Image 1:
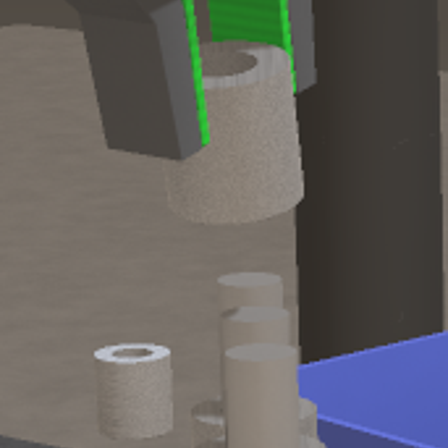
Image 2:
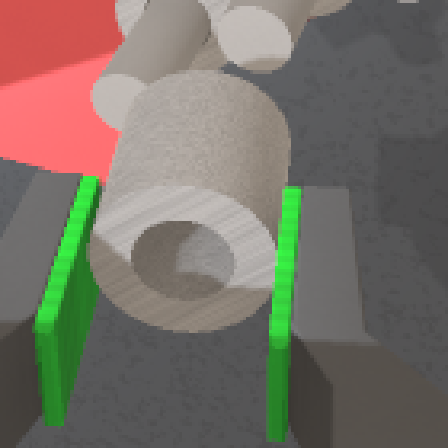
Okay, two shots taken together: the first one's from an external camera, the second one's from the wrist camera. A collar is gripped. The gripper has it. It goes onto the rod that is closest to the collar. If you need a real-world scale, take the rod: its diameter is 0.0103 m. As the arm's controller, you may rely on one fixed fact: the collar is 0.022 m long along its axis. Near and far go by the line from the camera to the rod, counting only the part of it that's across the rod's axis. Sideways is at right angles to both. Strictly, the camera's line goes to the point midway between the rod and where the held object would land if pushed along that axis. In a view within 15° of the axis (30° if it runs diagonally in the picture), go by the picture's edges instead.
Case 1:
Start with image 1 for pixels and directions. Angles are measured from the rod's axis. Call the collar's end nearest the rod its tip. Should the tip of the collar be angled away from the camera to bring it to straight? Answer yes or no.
no
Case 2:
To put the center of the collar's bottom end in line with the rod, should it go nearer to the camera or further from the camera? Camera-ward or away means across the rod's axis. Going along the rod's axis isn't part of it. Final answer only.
nearer
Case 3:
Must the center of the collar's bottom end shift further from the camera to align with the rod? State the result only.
no
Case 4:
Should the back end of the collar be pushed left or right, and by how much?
Right, 4°
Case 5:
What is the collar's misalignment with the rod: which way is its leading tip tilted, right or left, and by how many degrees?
Right, 4 degrees
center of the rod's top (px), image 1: x=255, y=313
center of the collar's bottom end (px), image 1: x=237, y=199
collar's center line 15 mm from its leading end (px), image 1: x=225, y=107
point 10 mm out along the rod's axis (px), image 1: x=253, y=250
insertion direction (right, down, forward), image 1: [-0.02, 0.97, 0.26]
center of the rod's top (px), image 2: x=254, y=39
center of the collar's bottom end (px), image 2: x=206, y=139
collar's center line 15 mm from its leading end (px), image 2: x=191, y=219
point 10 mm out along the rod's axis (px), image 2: x=231, y=83
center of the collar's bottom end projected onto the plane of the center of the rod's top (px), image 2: x=248, y=59
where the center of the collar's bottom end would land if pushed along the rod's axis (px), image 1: x=240, y=310
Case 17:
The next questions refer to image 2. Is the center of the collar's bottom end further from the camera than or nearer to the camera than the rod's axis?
further
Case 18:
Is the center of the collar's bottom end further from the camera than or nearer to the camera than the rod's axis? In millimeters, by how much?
3 mm further
